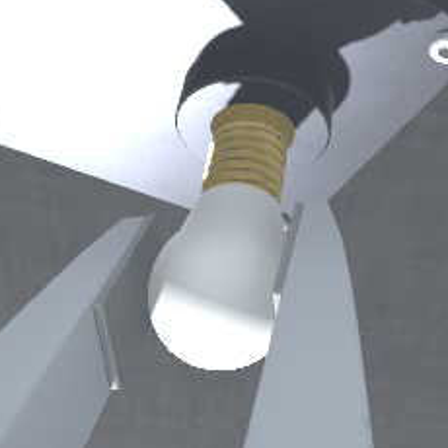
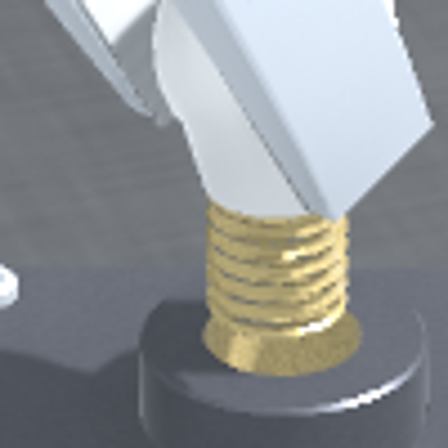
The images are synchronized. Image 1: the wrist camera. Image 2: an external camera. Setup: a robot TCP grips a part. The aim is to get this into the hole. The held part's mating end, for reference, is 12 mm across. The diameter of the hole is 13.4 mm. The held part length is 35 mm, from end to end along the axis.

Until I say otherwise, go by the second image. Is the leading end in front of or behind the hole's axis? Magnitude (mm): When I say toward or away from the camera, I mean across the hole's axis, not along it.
in front, 0.4 mm

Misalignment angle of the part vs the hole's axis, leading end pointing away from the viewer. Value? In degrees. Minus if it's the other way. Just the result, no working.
0

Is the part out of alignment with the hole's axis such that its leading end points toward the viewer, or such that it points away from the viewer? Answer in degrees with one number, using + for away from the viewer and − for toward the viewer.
0
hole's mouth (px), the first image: (253, 131)
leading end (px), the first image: (249, 143)
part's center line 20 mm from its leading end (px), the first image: (230, 257)
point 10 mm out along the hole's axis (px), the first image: (244, 183)
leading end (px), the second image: (277, 307)
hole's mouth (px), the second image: (282, 334)
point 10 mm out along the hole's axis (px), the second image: (282, 231)
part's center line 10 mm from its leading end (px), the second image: (276, 203)
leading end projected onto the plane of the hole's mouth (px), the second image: (277, 336)
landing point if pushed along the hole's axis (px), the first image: (252, 128)
